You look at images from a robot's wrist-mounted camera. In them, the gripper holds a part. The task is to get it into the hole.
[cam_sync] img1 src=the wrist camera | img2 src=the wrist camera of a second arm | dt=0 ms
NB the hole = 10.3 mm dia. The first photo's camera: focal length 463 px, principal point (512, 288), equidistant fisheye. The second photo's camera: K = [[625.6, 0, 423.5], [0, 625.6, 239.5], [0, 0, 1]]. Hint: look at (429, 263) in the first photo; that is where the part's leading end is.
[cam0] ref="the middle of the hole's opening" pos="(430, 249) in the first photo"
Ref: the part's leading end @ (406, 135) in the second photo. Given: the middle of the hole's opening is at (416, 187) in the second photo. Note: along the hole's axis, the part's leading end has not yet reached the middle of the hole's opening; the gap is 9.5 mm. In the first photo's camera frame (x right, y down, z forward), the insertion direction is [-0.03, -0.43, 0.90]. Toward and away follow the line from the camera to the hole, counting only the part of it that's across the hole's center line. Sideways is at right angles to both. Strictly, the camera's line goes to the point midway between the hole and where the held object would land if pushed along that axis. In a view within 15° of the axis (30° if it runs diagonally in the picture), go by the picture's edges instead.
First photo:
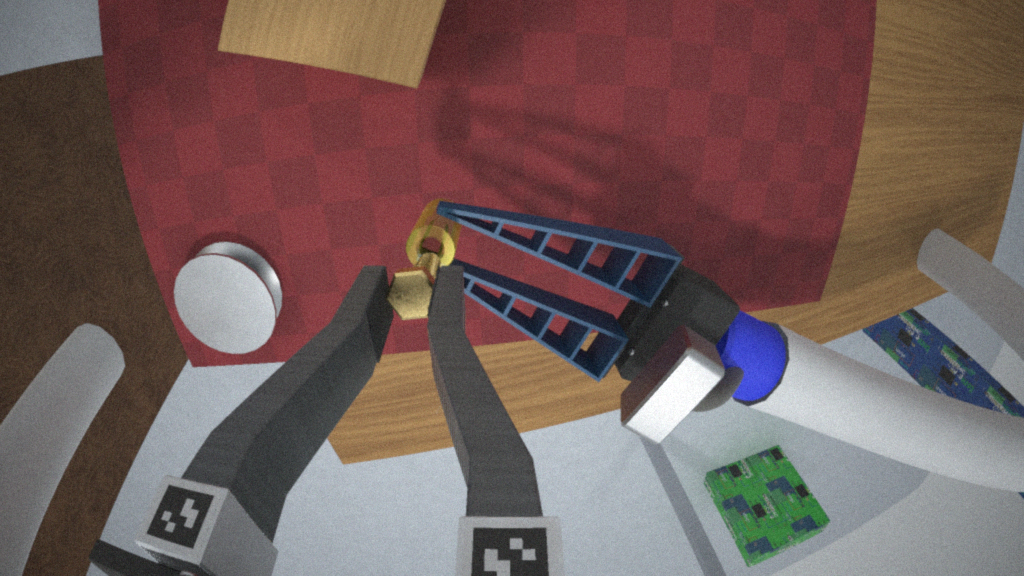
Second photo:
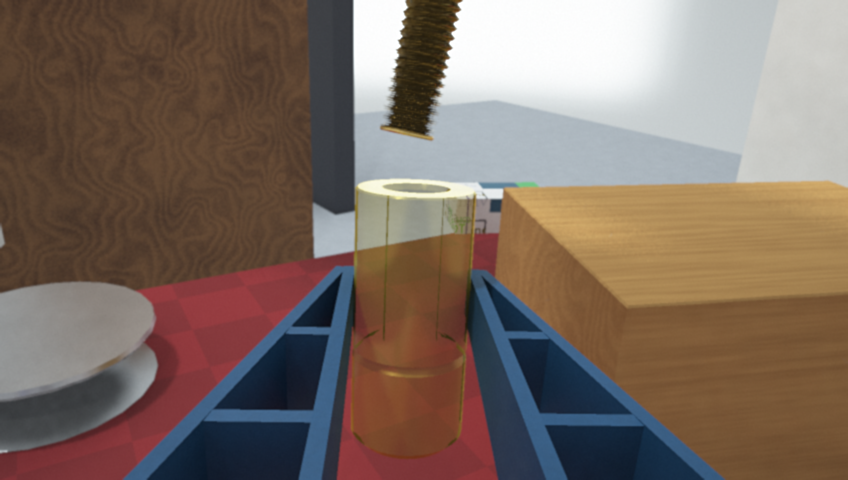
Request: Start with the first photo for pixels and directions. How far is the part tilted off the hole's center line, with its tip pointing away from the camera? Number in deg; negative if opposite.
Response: 10

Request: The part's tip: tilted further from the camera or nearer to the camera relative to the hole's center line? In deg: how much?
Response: 10° further

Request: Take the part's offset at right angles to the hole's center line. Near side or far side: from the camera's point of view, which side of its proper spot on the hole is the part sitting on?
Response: Far side

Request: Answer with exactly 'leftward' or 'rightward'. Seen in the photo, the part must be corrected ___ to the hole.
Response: leftward

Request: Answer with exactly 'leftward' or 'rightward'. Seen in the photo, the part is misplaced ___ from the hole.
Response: rightward

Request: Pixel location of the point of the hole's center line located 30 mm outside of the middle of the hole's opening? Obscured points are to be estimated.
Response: (419, 277)

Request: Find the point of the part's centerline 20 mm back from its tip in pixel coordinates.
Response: (423, 274)

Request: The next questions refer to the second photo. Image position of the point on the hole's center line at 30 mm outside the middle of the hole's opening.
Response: (423, 13)

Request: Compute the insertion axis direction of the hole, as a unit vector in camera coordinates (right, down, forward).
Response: [-0.04, 0.97, 0.23]

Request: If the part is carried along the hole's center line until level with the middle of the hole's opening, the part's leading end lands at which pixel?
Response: (404, 189)

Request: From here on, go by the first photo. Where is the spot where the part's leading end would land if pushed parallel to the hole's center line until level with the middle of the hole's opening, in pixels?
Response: (432, 255)

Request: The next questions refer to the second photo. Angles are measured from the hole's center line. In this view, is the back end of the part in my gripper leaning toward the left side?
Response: No

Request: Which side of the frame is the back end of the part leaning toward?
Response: Right
